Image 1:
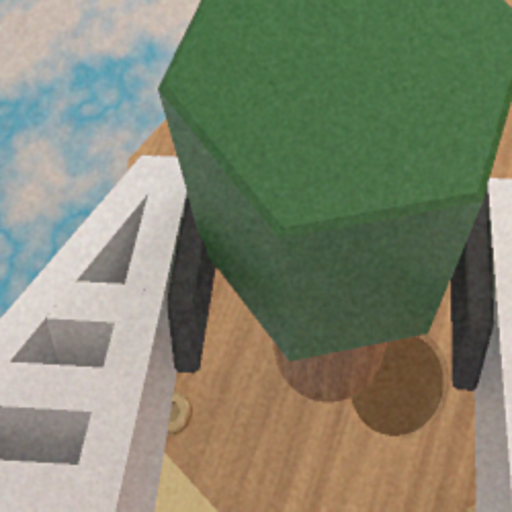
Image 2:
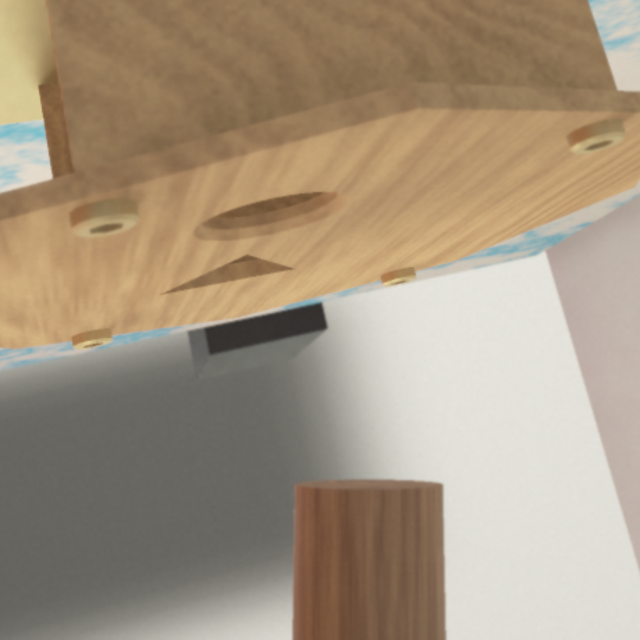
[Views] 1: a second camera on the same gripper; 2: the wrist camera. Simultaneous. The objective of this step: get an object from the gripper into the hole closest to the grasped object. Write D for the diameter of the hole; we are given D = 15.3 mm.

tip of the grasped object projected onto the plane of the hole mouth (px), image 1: [370, 379]

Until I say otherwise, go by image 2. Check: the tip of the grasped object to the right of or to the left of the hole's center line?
right

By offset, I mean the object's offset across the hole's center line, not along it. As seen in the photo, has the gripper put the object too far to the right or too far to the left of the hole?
It has put it too far to the right.
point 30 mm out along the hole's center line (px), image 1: [355, 342]
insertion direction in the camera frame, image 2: [-0.24, -0.93, 0.28]
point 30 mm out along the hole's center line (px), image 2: [334, 501]
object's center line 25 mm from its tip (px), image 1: [332, 296]
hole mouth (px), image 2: [272, 217]
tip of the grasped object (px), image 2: [369, 483]
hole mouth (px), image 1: [394, 381]

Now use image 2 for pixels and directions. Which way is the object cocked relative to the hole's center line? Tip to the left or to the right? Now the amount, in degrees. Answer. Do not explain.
14° right

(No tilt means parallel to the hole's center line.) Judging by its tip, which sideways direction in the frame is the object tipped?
Right
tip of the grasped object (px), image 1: [329, 341]
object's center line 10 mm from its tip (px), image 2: [369, 591]
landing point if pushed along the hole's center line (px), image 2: [306, 209]

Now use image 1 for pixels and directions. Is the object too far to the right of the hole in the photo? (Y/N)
N

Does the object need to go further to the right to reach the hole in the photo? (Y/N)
Y

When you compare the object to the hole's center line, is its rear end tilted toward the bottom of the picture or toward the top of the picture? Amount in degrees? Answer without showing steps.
0°
